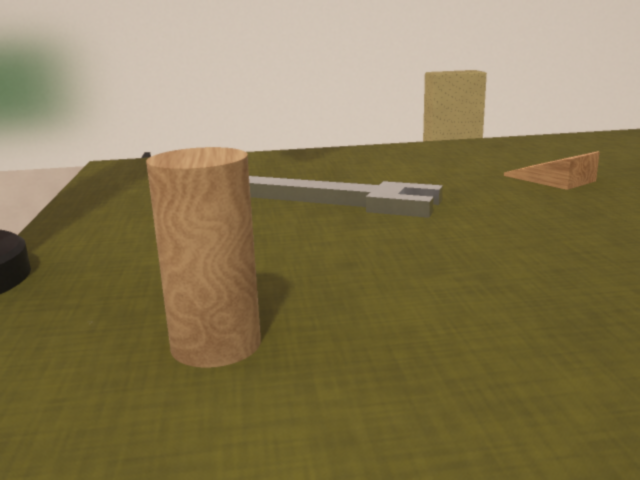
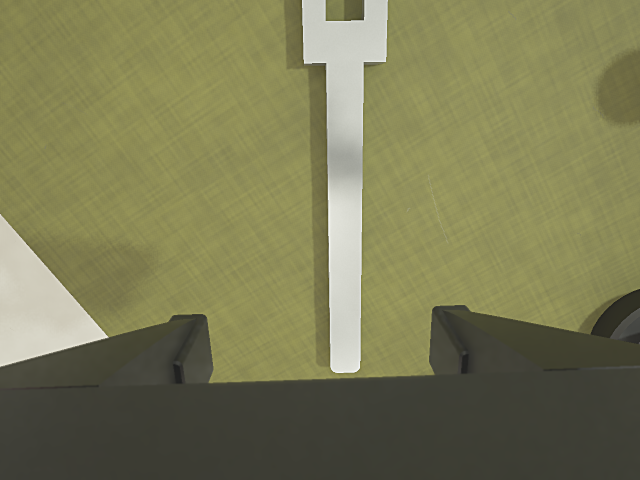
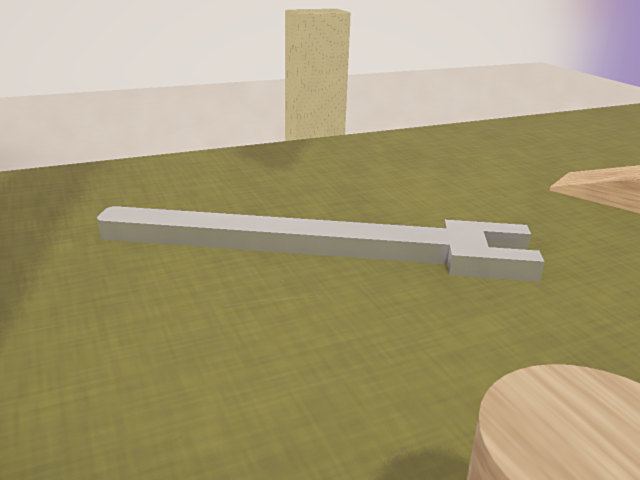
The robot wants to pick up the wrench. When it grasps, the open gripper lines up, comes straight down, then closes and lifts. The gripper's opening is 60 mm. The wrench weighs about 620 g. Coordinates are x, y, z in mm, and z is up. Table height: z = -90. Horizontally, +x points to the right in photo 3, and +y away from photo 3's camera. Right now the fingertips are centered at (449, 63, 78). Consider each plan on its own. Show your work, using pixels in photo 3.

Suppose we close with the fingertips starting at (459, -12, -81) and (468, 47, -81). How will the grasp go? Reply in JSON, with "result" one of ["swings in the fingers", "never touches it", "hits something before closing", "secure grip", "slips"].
Open fingertips: (321, 280) and (336, 231)
Their height above the table: 9 mm
Way in: a finger hits the wrench at (351, 226).
Answer: {"result": "hits something before closing"}

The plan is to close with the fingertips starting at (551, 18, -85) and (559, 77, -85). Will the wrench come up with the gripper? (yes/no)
Open fingertips: (485, 263) and (475, 219)
Their height above the table: 5 mm
Way in: a finger hits the wrench at (505, 259).
Answer: no

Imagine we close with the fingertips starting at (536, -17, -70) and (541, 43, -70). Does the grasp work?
Open fingertips: (476, 269) and (462, 220)
Their height above the table: 20 mm
Way in: clear.
Between the pads: nothing. They close 7 mm short of it.
Answer: No.

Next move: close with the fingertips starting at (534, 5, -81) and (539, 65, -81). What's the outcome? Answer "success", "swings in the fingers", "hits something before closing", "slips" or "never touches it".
Open fingertips: (460, 267) and (449, 221)
Their height above the table: 9 mm
Way in: clear.
The fingers overlap it by 4 mm from their tips.
Width at the pads: 46 mm
Once gripped, the pads press on it head-on.
Weight: about 620 g
Center of mass: (332, 238), 71 mm horizontally from the middle of where it's gripped
That's more twist than the pads can resist.
Answer: swings in the fingers

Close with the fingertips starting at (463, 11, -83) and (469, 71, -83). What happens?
Open fingertips: (329, 261) and (337, 217)
Their height above the table: 7 mm
Way in: clear.
The fingers overlap it by 5 mm from their tips.
Width at the pads: 20 mm
Once gripped, the pads press on it head-on.
Weight: about 620 g
Center of mass: (332, 238), 1 mm horizontally from the middle of where it's gripped
The pads can hold that.
Answer: It's held firmly, and lifts cleanly.

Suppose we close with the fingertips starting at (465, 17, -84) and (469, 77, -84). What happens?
Open fingertips: (332, 258) and (336, 214)
Their height above the table: 6 mm
Way in: clear.
The fingers overlap it by 7 mm from their tips.
Width at the pads: 21 mm
Once gripped, the pads press on it head-on.
Weight: about 620 g
Center of mass: (332, 238), 1 mm horizontally from the middle of where it's gripped
The pads can hold that.
Answer: It's held firmly, and lifts cleanly.
